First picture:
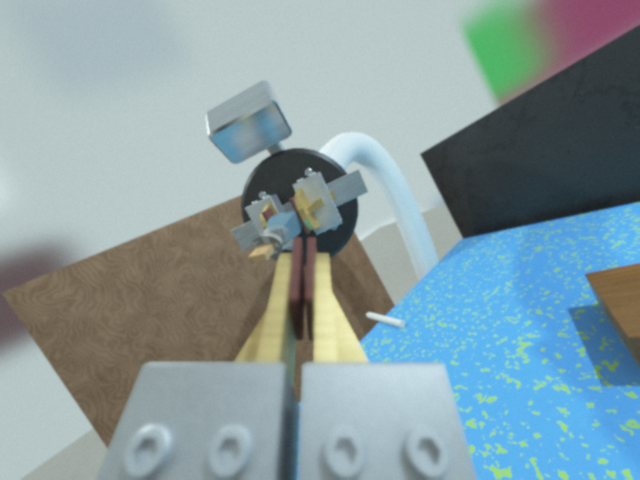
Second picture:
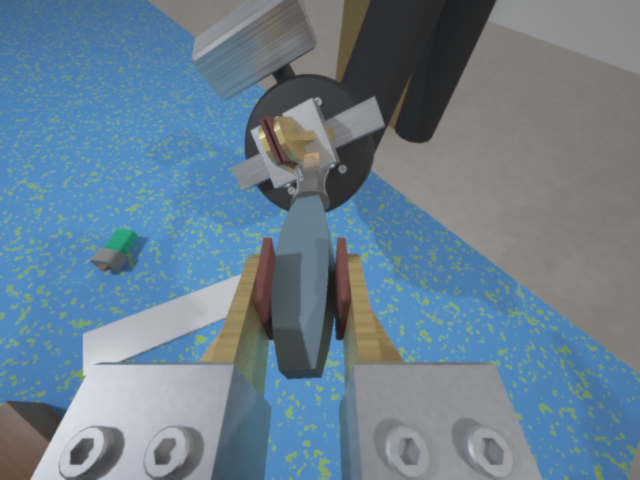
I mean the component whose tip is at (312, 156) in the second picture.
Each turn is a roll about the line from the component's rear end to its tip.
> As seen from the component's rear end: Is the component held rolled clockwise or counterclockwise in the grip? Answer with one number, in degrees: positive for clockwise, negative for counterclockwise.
-12
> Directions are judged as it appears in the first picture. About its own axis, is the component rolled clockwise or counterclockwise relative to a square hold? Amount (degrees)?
Clockwise, 12°
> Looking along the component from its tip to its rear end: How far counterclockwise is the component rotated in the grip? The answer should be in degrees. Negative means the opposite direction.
-12
